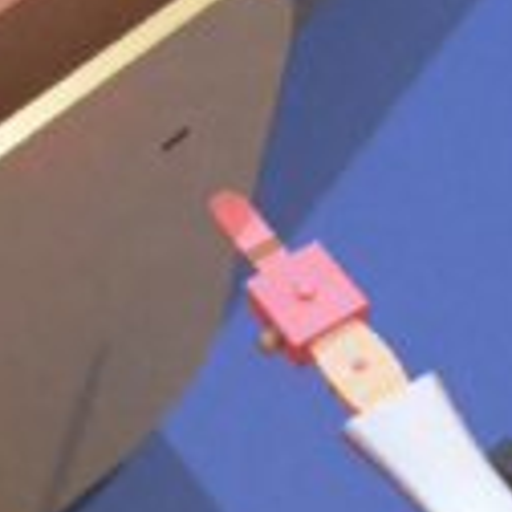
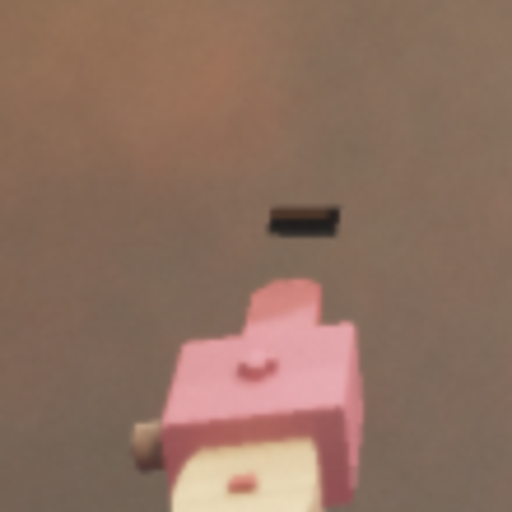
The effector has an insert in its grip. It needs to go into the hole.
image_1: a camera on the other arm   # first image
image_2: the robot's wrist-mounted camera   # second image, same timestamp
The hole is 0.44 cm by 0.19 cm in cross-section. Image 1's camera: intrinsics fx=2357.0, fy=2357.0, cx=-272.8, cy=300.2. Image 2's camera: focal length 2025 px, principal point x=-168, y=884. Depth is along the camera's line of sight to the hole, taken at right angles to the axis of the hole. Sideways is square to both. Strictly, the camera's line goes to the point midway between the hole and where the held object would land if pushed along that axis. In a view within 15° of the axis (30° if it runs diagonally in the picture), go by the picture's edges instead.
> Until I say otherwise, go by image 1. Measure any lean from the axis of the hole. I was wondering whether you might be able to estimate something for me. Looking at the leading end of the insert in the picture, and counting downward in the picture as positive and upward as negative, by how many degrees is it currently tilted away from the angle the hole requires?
-12°

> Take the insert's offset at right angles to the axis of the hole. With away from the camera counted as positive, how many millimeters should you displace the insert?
1.3 mm

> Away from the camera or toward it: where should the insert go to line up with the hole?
Away from it

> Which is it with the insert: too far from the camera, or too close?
Too close to the camera, 1.3 mm.

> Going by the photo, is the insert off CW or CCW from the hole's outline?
It's off 15° CCW.

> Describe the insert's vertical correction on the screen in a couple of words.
Move it up

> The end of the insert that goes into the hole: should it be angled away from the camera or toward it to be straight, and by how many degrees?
Toward the camera, 9°

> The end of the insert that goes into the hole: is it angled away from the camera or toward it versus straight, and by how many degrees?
Away from the camera, 9°

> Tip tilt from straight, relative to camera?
9° away from the camera.
